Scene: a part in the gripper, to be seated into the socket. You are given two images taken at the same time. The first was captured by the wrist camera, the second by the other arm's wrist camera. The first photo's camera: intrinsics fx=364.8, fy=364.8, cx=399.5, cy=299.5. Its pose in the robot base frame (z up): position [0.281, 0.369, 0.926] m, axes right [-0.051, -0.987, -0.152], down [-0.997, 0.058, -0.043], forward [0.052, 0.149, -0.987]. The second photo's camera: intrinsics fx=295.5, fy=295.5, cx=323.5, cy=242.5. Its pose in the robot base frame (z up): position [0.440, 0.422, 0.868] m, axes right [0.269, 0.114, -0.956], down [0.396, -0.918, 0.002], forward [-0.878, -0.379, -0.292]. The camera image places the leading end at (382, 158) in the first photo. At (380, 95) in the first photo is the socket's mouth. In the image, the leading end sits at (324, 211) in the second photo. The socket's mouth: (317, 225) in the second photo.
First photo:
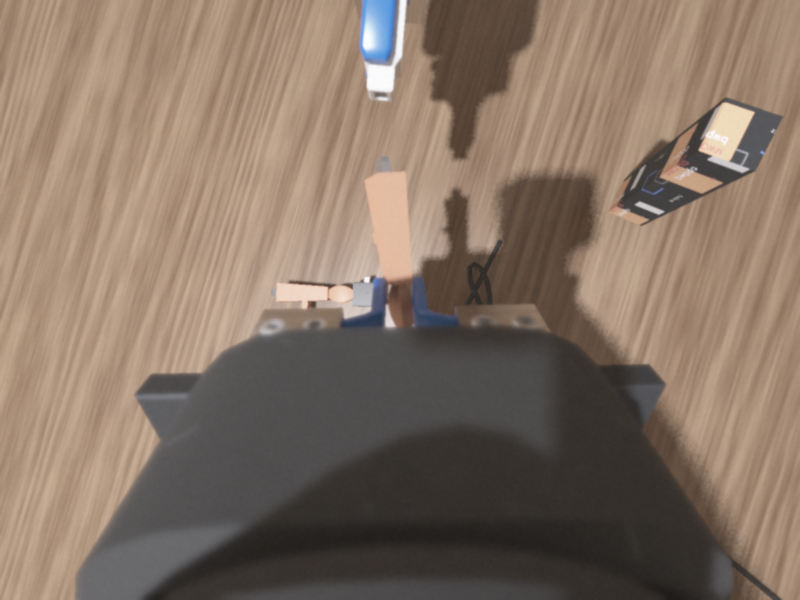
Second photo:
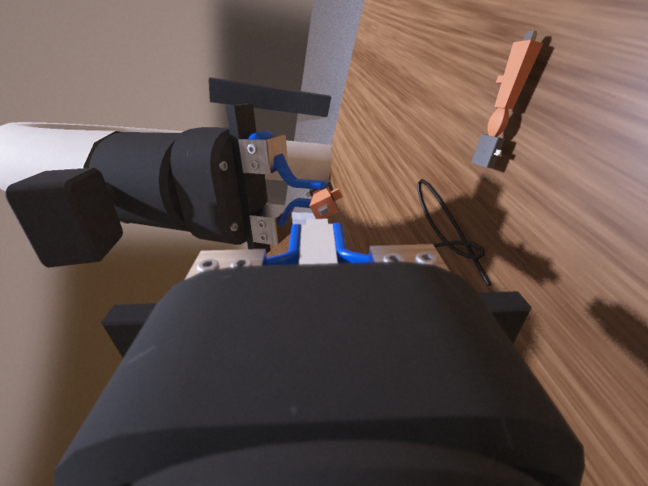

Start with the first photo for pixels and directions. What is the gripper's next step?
Swing the part's tail end 12° left, pivoting on its leading end. Roll it 24° counterclockwise, as seen from its tail end. Shift the part 1.6 mm left and 3.1 mm closer to the camera. Then push it straight in.
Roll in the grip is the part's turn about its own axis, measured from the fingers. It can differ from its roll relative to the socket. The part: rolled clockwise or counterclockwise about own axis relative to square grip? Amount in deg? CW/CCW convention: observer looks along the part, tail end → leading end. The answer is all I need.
Clockwise, 24°
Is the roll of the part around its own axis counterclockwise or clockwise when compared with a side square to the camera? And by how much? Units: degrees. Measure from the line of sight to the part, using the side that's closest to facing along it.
Can't tell exactly from this view: somewhere between 33° clockwise and 5° clockwise. I'd look again from closer, or from another side.
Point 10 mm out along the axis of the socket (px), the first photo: (377, 137)
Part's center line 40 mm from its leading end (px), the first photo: (400, 302)
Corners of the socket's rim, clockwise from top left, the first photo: (373, 91), (386, 92), (387, 100), (374, 98)
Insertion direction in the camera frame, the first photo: [0.09, -0.98, -0.19]
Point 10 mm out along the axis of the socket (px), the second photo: (316, 213)
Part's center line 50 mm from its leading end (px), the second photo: (321, 190)
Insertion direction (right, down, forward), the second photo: [0.03, 0.54, -0.84]
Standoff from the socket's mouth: 14.3 mm
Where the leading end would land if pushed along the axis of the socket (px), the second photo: (325, 228)
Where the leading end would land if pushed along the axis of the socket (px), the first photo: (386, 100)
